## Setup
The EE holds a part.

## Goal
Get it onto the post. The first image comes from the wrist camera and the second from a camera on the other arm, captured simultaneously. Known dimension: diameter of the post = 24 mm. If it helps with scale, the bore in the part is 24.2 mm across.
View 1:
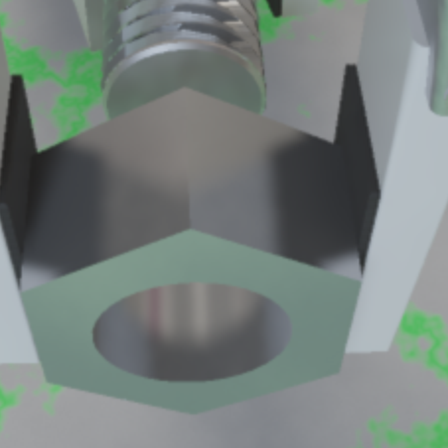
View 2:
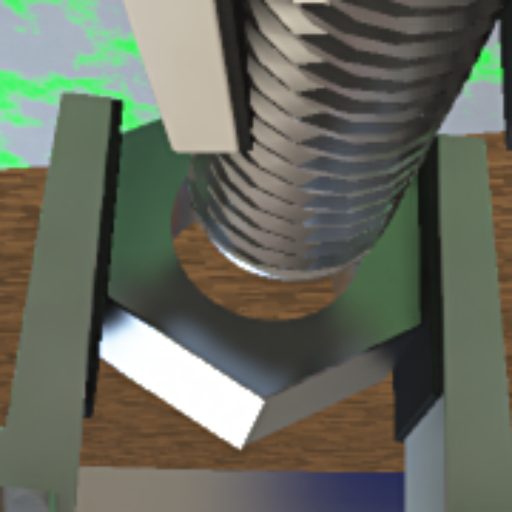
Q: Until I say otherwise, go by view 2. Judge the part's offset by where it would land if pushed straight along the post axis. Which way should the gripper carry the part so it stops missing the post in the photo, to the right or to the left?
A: It should carry it to the right.
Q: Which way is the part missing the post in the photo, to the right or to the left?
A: It's missing it to the left.
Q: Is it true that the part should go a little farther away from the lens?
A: No
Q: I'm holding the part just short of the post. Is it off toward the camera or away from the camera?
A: It's off away from the camera.
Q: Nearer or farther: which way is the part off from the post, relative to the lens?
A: Farther
